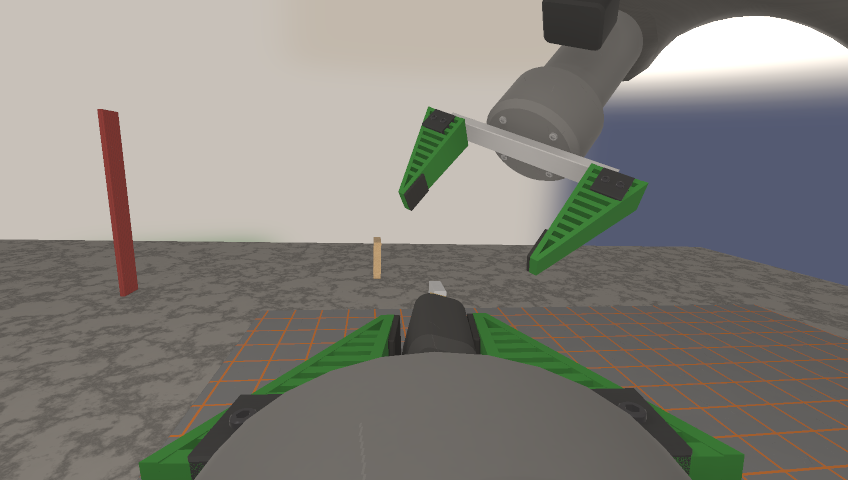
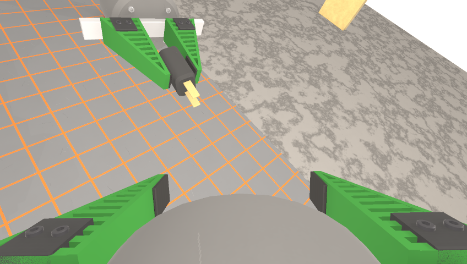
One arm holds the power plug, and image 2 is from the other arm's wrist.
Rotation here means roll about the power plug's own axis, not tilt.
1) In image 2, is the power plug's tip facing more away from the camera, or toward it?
Toward
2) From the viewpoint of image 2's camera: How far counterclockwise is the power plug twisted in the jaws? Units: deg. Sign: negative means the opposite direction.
16
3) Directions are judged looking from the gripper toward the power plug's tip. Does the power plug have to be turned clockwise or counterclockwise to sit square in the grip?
Counterclockwise
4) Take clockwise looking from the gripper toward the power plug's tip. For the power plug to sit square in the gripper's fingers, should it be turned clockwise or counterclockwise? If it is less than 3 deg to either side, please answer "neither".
Counterclockwise
